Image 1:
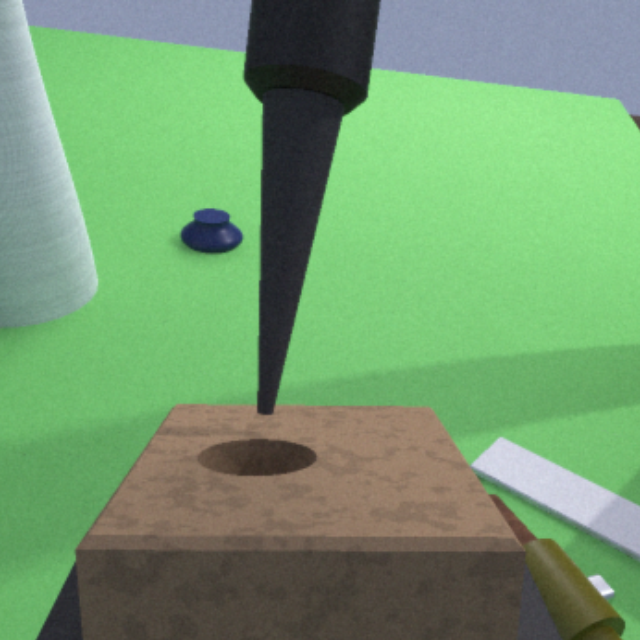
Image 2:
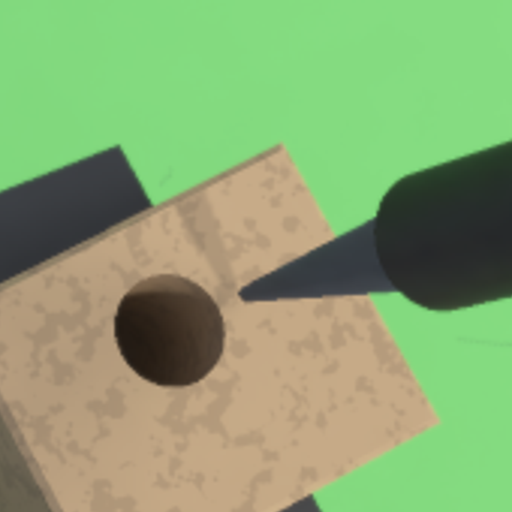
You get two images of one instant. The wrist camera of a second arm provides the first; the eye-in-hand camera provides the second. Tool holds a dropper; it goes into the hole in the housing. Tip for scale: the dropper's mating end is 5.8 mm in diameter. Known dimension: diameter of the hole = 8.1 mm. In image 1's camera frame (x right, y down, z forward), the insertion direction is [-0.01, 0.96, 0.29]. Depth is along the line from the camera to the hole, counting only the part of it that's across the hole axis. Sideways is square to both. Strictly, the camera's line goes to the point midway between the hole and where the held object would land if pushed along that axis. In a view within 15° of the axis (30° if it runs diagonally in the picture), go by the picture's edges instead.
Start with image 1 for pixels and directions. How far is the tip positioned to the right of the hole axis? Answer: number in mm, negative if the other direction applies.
0.6
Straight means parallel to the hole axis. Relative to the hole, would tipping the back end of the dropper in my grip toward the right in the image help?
No
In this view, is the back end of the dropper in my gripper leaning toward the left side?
No
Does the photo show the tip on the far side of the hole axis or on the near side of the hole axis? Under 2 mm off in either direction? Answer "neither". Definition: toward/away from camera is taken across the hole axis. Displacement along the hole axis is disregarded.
far side
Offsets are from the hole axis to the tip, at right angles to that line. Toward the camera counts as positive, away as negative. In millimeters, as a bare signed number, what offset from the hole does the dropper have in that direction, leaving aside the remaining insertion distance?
-5.8
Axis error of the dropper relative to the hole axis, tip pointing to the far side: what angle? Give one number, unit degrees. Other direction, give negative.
-8
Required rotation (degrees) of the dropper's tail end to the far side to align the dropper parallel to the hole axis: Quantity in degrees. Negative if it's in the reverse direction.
-8
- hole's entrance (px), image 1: [257, 456]
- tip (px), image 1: [264, 414]
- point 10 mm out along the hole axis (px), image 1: [255, 307]
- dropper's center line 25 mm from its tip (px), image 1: [308, 62]
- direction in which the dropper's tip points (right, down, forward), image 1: [-0.13, 0.98, 0.14]
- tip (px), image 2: [245, 294]
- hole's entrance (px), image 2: [169, 330]
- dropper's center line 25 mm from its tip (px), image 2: [452, 236]
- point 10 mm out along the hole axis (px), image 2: [214, 304]
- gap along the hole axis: 1.4 mm
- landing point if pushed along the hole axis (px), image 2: [239, 298]
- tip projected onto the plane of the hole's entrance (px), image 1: [265, 432]
